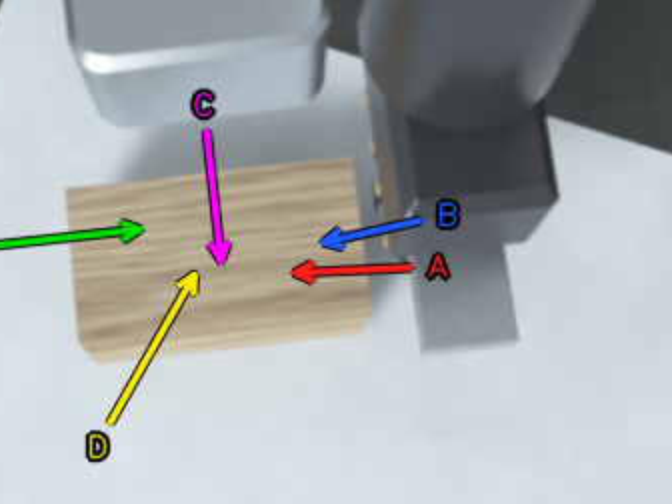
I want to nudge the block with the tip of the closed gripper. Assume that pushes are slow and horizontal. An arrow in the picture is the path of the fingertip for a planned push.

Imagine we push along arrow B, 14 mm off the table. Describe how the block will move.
It slides along with almost no turn.
